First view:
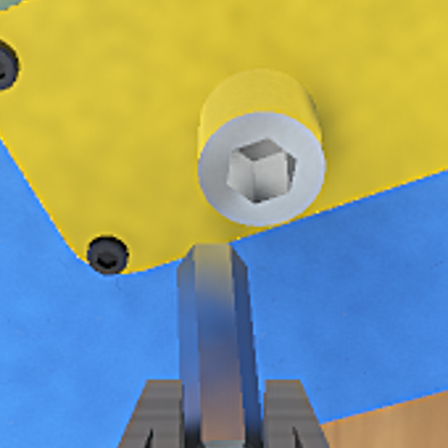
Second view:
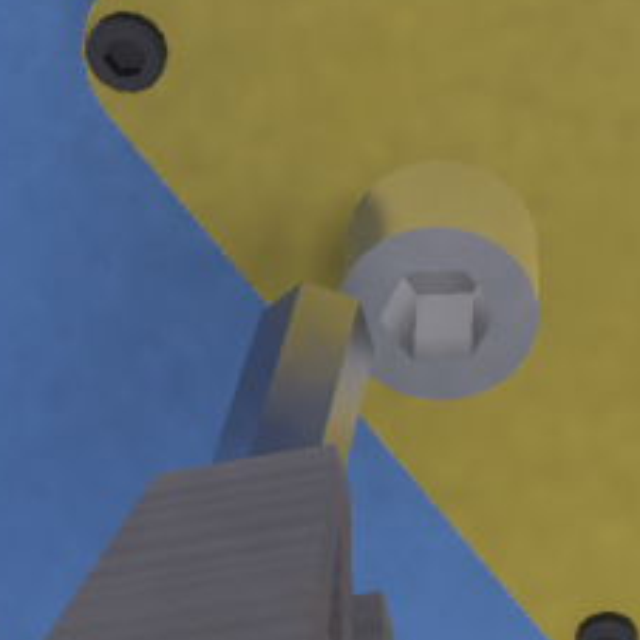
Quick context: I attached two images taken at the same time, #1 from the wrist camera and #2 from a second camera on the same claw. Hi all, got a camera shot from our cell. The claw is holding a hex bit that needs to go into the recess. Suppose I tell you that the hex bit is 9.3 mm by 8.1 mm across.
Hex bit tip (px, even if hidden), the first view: (211, 264)
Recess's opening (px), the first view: (261, 172)
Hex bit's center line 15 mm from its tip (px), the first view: (216, 348)
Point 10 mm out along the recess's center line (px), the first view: (263, 214)
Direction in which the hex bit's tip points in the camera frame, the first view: [-0.05, -0.80, 0.60]
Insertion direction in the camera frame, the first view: [0.00, -0.73, 0.68]
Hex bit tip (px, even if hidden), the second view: (319, 325)
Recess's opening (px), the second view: (438, 316)
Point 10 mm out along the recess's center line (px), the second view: (435, 379)
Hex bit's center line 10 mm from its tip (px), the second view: (297, 401)
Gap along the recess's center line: 10 mm
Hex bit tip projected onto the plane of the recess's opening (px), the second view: (328, 265)
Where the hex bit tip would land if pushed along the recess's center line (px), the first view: (212, 222)
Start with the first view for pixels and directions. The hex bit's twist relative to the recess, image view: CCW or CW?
CW
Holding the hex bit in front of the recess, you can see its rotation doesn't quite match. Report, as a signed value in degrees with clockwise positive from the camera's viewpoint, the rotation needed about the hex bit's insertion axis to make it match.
-21.6 degrees
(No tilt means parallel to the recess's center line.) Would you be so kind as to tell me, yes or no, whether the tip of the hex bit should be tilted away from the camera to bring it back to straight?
Yes
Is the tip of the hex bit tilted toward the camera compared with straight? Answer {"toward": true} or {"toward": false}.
{"toward": true}
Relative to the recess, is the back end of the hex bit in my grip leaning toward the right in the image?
Yes
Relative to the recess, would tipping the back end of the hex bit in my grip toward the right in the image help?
No
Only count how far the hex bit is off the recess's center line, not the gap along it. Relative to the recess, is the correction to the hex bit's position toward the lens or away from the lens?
Toward the lens
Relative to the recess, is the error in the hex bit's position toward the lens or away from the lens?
Away from the lens
